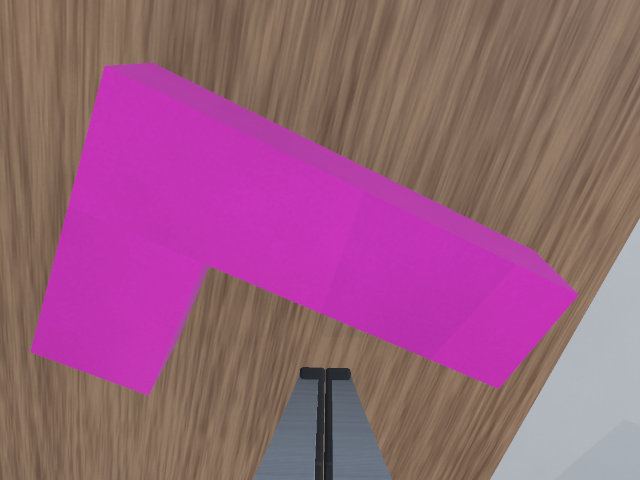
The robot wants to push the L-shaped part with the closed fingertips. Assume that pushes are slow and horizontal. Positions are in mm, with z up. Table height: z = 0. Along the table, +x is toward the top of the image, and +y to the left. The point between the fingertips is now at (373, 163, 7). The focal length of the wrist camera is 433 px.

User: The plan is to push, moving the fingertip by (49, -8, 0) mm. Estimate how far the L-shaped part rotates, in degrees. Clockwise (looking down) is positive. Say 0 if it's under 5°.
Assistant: -26

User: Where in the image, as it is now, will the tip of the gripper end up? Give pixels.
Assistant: (357, 216)

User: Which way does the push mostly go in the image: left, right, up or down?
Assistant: up

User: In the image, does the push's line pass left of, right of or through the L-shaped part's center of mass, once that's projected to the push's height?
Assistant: Right of it
